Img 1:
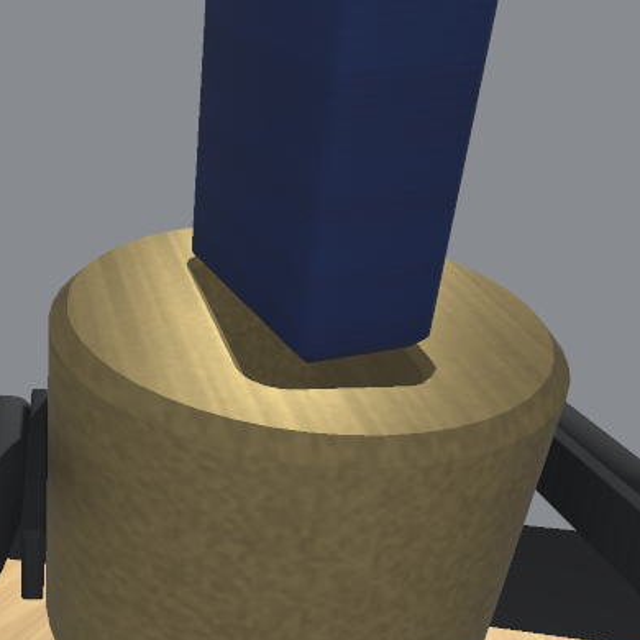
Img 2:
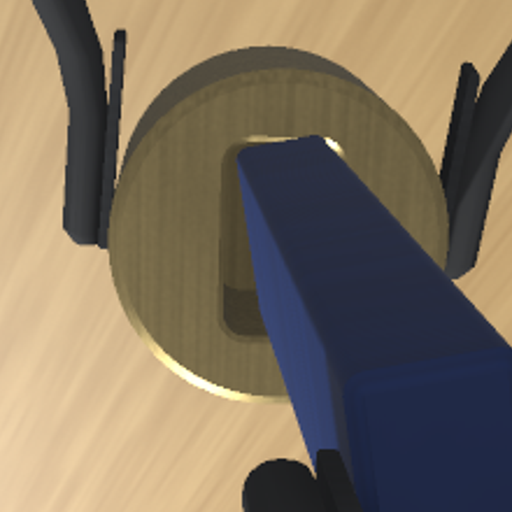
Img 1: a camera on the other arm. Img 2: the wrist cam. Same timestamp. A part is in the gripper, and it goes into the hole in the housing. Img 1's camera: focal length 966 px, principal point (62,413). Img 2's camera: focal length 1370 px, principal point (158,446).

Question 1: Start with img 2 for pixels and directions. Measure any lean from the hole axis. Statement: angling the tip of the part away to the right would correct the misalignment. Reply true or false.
true
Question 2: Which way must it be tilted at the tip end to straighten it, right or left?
right
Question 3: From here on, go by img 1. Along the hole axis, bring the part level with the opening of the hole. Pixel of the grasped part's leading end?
(294,323)
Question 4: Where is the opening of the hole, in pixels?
(298,310)
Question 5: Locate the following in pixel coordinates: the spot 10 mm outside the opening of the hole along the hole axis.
(316,198)
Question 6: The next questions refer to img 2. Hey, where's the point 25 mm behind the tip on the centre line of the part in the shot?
(317,275)
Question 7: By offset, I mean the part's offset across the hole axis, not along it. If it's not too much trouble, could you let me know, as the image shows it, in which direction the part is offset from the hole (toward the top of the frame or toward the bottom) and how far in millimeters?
Toward the top of the frame, 2.5 mm
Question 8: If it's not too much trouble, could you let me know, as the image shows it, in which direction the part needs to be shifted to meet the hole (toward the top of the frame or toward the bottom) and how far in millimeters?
Toward the bottom of the frame, 2.5 mm
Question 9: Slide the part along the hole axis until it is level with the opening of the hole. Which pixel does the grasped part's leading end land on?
(290,224)
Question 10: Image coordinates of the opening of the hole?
(281,243)
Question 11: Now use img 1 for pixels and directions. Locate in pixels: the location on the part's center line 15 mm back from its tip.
(320,119)
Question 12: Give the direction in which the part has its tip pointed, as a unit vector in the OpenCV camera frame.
[0.02, 0.85, 0.53]
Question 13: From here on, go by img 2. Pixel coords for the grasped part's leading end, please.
(291,227)
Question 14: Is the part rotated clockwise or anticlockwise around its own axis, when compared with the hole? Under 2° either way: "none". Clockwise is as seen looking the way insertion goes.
anticlockwise
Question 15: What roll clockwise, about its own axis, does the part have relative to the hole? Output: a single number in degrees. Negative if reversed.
-11
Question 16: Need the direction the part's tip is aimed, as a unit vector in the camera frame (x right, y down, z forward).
[-0.02, -0.36, 0.93]
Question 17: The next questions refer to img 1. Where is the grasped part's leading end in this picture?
(298,300)
